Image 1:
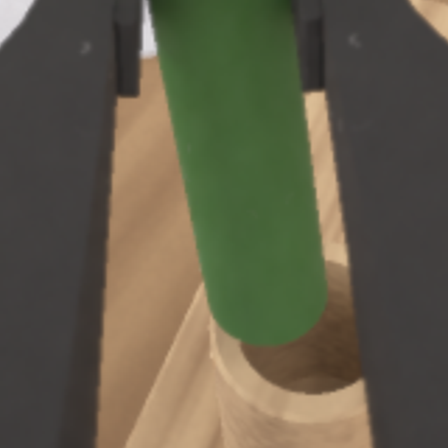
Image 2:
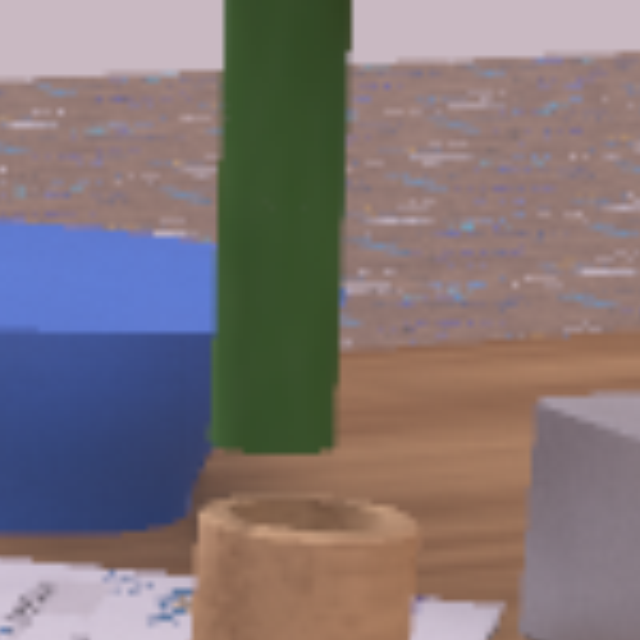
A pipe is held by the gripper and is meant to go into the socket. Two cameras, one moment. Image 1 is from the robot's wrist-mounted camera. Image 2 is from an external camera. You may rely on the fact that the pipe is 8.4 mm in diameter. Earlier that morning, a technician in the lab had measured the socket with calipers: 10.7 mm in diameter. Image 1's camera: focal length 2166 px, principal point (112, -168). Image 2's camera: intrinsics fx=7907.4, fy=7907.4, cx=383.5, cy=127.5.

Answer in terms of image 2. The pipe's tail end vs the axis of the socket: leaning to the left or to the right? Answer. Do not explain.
Left

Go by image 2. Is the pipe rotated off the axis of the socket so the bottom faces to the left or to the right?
Right

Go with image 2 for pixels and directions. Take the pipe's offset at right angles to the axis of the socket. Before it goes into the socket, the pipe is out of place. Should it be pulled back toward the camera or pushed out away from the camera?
Pulled back
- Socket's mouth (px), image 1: (312, 325)
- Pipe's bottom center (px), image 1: (267, 291)
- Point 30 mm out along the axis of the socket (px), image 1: (294, 72)
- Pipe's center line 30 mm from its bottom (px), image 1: (224, 29)
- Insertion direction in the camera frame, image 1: [0.10, 0.67, 0.73]
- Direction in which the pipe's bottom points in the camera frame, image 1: [0.14, 0.67, 0.73]
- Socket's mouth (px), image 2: (309, 515)
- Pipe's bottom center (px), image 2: (272, 443)
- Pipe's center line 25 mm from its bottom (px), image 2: (286, 69)
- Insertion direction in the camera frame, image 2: [-0.07, 0.99, 0.14]
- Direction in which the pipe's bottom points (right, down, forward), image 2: [-0.04, 0.99, 0.14]
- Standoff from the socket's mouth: 4.4 mm
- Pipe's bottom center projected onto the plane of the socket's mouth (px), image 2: (267, 509)
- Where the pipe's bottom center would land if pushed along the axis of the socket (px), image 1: (270, 324)
